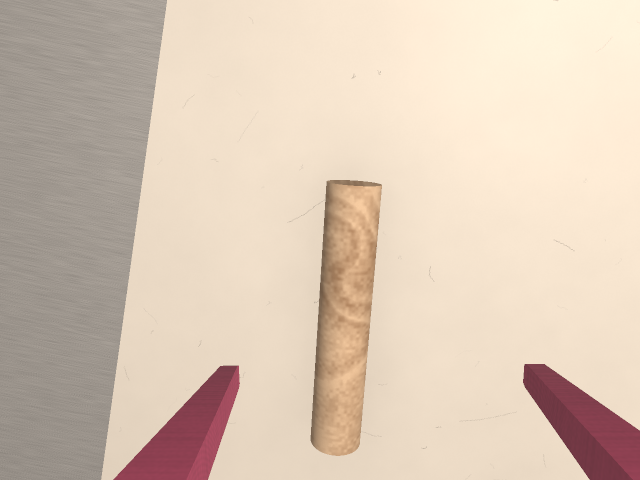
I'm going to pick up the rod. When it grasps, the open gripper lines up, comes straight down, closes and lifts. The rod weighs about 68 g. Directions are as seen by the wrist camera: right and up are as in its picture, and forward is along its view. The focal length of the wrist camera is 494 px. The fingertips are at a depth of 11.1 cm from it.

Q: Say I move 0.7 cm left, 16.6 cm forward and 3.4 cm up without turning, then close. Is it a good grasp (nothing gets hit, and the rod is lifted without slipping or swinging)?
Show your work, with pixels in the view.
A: Open fingertips: (275, 233) and (389, 232)
Their height above the table: 1.4 cm
Way in: clear.
The fingers overlap it by 1.7 cm from their tips.
Width at the pads: 3.0 cm
Once gripped, the pads press on it head-on.
Weight: about 68 g
Center of mass: (344, 319), 5.1 cm horizontally from the middle of where it's gripped
The pads can hold that.
Answer: Yes.

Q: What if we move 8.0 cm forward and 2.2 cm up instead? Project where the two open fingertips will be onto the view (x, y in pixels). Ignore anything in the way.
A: (272, 261) and (438, 259)

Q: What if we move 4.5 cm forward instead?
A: (262, 336) and (464, 334)

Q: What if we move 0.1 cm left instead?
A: (236, 374) and (519, 372)

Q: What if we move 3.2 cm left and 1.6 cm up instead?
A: (97, 302) and (379, 299)

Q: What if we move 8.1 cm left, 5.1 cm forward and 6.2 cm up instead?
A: (18, 144) and (210, 140)
